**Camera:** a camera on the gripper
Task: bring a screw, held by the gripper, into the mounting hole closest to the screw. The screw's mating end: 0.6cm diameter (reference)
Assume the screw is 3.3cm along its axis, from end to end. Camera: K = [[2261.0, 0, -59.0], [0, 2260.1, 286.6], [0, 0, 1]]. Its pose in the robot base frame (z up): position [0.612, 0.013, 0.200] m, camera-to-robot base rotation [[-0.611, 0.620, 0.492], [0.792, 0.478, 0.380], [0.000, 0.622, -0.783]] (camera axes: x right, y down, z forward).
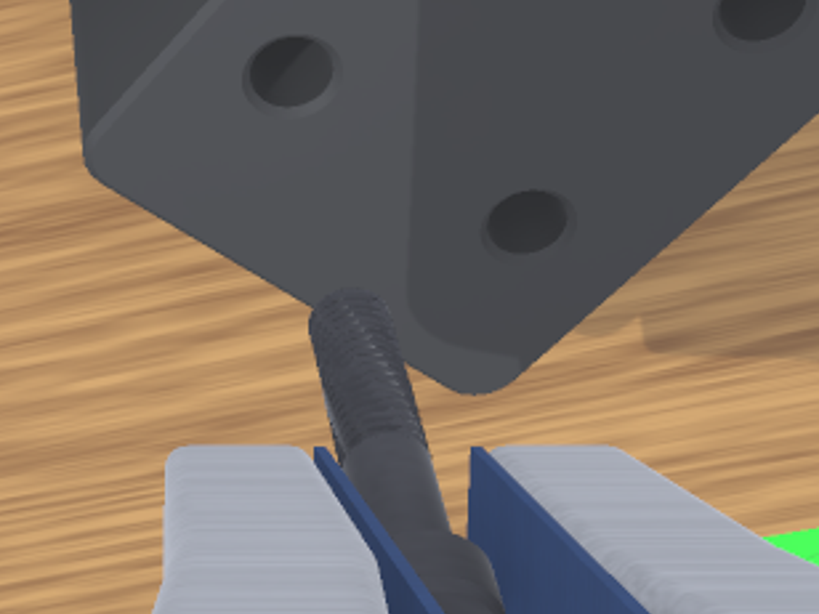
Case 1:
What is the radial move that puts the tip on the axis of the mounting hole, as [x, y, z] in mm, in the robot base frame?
[-0.1, -0.4, 0.0]
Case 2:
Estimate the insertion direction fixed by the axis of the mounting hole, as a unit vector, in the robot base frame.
[0.00, 0.00, -1.00]
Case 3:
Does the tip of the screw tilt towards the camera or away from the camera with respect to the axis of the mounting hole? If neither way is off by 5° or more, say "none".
none
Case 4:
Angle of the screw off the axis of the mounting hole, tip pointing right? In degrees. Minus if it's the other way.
-1
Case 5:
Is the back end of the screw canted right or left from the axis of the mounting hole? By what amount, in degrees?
Right, 1°
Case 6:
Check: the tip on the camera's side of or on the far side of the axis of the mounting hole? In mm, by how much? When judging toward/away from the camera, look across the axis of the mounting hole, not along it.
Far side, 0.4 mm
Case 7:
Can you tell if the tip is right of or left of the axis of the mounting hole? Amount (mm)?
Right, 0.2 mm
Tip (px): (348, 319)
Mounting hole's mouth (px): (292, 77)
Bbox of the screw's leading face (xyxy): [308, 286, 389, 352]
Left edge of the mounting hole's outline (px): (251, 86)
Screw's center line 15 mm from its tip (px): (382, 453)
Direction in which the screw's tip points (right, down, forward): [0.00, -0.57, 0.82]
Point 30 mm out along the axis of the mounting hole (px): (343, 308)
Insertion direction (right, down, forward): [0.00, -0.62, 0.78]
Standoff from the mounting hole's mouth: 30.9 mm
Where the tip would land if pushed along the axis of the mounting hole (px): (295, 80)
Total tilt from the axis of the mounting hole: 3°
